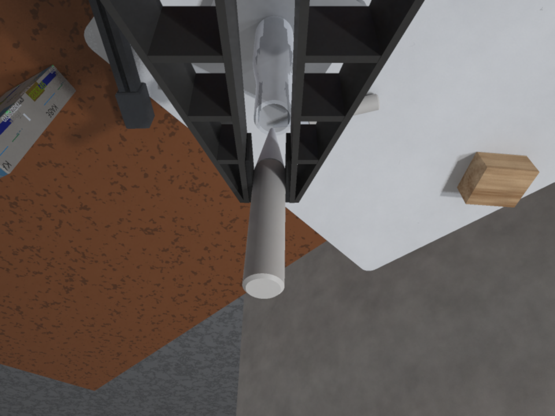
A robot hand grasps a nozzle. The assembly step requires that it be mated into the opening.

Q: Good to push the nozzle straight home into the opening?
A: Yes. It's lined up and straight, so guide it straight in.
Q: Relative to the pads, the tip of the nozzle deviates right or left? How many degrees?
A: Right, 1.2°
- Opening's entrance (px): (273,118)
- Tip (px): (272,130)
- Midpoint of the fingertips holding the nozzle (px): (269,188)
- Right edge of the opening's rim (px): (290,118)
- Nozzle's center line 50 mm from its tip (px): (267,210)
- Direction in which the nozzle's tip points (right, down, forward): [0.02, -0.70, 0.72]
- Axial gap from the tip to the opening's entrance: 8.9 mm
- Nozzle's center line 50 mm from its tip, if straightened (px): (271,209)
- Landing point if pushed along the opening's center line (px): (272,119)
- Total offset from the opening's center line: 0.9 mm
